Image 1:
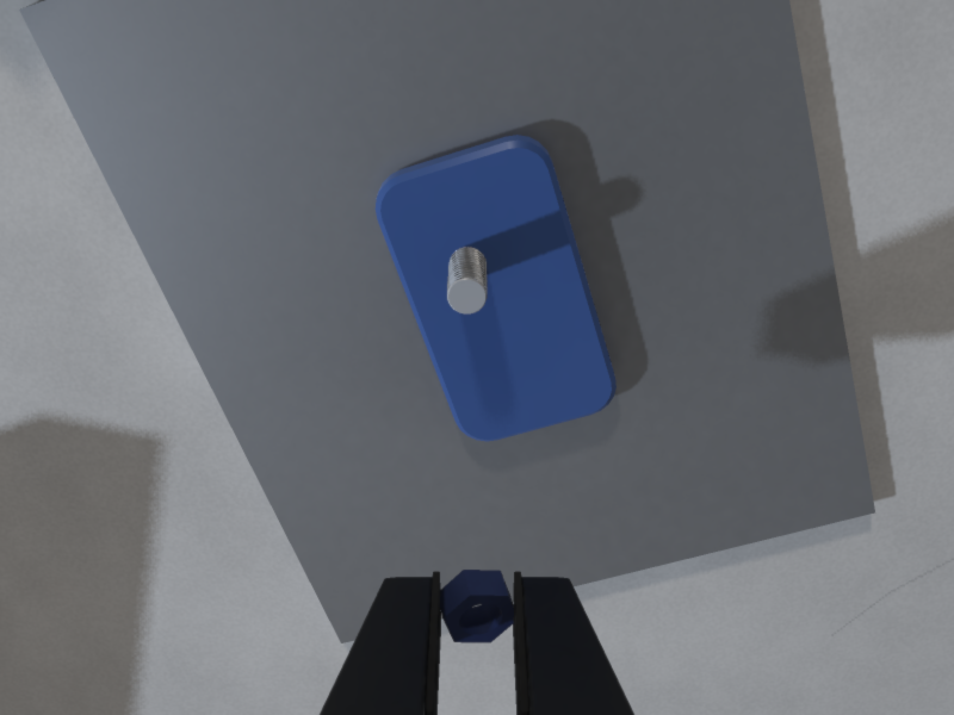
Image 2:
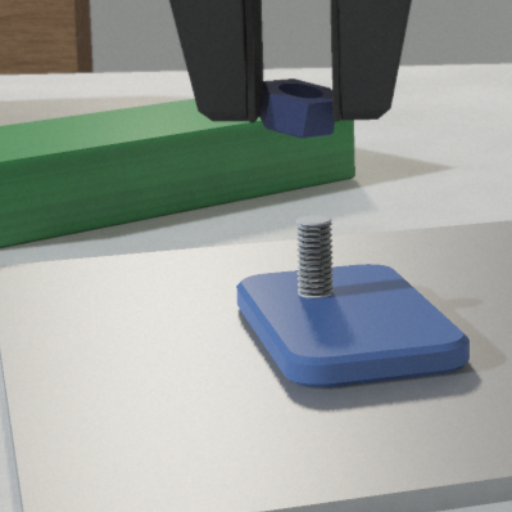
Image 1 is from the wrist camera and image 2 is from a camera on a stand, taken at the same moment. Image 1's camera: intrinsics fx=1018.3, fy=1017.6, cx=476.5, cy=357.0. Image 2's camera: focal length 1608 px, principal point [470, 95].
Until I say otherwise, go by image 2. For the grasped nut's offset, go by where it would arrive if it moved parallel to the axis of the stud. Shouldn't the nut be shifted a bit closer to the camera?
No
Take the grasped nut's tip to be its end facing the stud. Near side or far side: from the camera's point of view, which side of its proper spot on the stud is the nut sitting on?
Near side
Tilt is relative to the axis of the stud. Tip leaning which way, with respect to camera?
Away from the camera.
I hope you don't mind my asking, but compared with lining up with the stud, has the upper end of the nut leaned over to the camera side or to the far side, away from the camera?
Camera side
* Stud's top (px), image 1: [467, 296]
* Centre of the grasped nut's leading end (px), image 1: [473, 592]
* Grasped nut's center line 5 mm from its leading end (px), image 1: [480, 618]
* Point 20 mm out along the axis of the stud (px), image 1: [465, 361]
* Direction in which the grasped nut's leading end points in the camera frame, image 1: [-0.20, -0.56, 0.80]
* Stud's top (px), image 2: [314, 219]
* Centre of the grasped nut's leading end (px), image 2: [294, 125]
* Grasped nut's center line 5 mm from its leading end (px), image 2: [300, 91]
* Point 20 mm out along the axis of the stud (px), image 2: [310, 97]
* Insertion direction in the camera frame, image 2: [0.01, 0.99, 0.16]
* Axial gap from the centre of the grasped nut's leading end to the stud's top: 22.0 mm
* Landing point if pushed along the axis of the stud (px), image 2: [299, 280]
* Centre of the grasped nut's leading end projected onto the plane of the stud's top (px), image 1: [474, 501]
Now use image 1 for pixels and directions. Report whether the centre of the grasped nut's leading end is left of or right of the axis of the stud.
Right
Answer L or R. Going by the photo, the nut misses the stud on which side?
R
